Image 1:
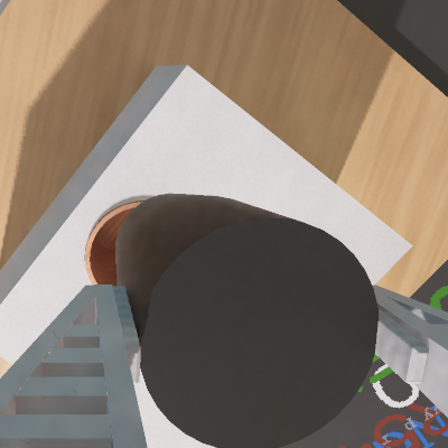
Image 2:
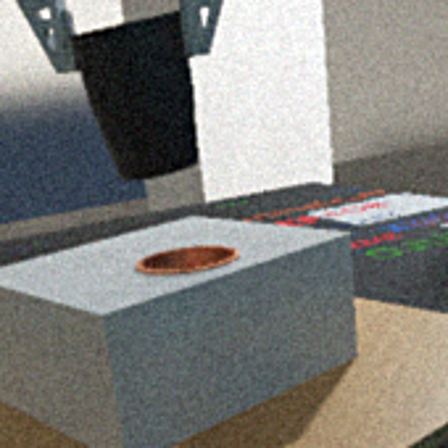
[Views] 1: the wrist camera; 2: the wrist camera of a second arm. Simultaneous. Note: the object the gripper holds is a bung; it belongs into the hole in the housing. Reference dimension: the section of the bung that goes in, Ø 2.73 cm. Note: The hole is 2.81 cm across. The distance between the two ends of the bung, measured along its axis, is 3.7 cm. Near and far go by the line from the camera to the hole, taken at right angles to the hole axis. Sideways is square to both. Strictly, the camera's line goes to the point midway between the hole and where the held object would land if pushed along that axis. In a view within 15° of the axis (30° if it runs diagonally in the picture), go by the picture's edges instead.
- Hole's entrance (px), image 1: (143, 257)
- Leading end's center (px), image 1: (169, 247)
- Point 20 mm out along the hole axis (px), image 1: (157, 294)
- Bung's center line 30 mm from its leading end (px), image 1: (235, 313)
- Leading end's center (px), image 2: (159, 169)
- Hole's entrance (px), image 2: (187, 257)
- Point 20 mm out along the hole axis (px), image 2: (178, 189)
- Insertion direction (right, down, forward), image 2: [0.11, 0.94, 0.32]
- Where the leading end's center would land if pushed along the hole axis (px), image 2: (173, 270)
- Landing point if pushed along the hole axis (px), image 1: (147, 205)
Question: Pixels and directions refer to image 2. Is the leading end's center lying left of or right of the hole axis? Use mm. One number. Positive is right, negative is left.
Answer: -4
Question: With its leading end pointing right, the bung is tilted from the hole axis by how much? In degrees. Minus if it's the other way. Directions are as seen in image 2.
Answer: 6
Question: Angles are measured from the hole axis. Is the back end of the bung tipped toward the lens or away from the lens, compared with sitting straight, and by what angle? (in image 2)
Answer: Toward the lens, 4°
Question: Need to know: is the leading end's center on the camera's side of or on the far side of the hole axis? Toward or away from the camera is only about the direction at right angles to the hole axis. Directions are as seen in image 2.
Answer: Camera's side
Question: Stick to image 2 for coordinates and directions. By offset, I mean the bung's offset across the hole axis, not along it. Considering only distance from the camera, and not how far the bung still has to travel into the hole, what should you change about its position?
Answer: Move it farther from the camera
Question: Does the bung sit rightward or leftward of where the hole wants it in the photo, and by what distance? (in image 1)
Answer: Rightward, 6 mm
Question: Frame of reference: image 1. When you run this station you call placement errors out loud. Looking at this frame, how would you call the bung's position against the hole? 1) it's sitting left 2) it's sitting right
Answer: 2
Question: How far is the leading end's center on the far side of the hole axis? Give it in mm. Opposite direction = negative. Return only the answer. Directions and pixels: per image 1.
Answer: -13
